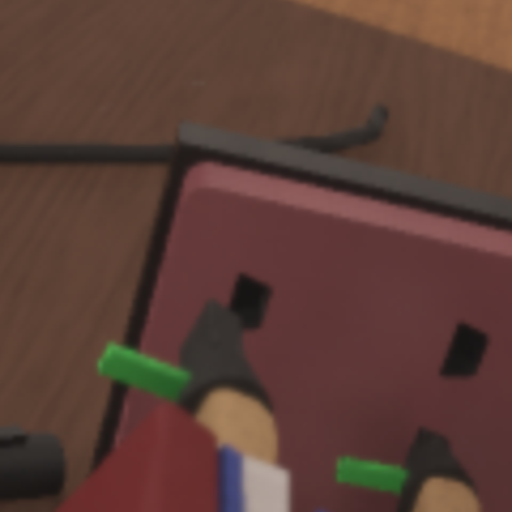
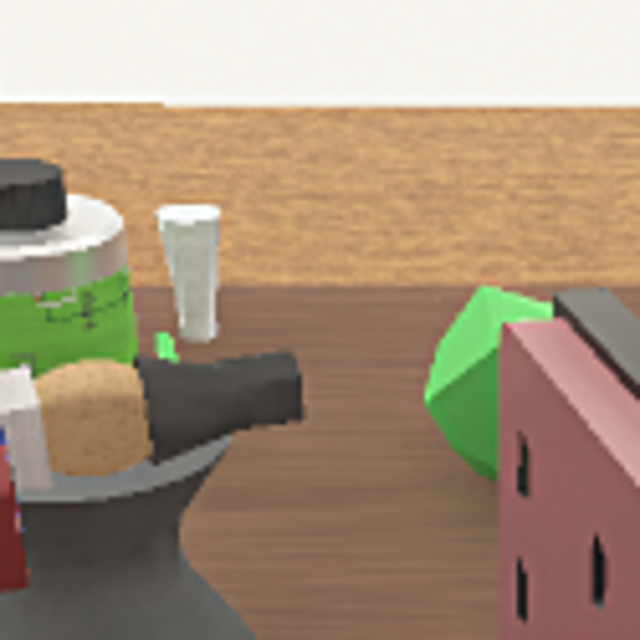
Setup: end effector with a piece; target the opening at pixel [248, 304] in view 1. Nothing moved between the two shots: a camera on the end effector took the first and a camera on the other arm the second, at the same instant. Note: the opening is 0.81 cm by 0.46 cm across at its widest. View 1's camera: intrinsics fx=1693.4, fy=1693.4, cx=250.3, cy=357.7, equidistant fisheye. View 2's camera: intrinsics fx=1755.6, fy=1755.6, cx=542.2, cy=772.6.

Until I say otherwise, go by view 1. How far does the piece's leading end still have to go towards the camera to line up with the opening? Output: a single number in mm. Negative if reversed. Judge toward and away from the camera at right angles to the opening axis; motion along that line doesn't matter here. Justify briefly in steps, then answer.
View 1: tip at (211, 331), opening at (248, 304)
View 2: tip at (298, 389), opening at (523, 468)
Let g be the gap along the axis, d the offset away from view 1's camera, and s the offset to the right in view 1
s ≈ -4.2 mm
In view 1 it looks 2.7 mm out along the axis: 0.49 g + 0.87 d + 0.02 s = 2.7
In view 2 it looks 24.0 mm out along the axis: 0.97 g + 0.04 d - 0.25 s = 24.0
Solving: g = 24.1 mm, d = -10.4 mm
=> -10.4

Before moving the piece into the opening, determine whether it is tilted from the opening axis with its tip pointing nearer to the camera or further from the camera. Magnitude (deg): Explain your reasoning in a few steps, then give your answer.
If it were straight, the piece would be seen about 30° from end-on
It's seen about 33° from end-on
Its tail end leans 33 - 30 = 3° further from the camera, so its tip points nearer to the camera
=> 3 degrees nearer

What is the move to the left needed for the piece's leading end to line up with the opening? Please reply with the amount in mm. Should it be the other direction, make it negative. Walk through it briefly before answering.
Tip at (211, 331), opening at (248, 304)
Gap along the axis ≈ 24.2 mm
Pushed straight in, it lands at (211, 228)
Its miss has a component of 35.5 px to the left
Scale that way ≈ 8.38 px/mm
Offset = 35.5 / 8.38 = 4.2 mm
=> -4.2

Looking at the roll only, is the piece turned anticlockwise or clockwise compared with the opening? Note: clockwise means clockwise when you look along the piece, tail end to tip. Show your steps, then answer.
Across its tip, its midline runs from (192, 324) to (229, 338)
Matched to the opening, that would run from (191, 327) to (231, 335)
So it's rolled about 13° clockwise
=> Clockwise

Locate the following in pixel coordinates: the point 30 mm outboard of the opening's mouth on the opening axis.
(253, 444)

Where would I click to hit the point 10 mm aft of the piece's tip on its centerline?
(215, 386)

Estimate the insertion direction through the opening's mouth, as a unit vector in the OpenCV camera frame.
[-0.02, -0.52, 0.86]

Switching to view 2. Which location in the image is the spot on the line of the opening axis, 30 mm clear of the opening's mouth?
(260, 494)

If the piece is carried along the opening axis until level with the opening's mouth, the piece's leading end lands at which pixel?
(508, 371)
